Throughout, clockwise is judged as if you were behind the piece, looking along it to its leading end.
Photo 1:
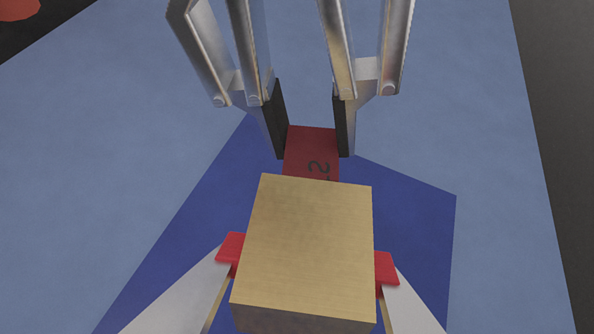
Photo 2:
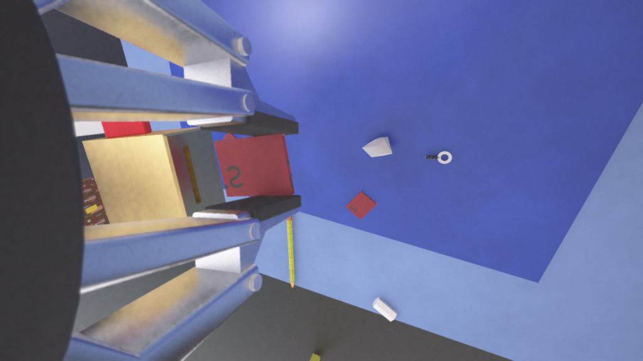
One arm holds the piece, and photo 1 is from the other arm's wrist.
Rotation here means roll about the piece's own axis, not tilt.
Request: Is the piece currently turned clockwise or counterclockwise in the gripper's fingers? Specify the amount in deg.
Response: 13 degrees counterclockwise
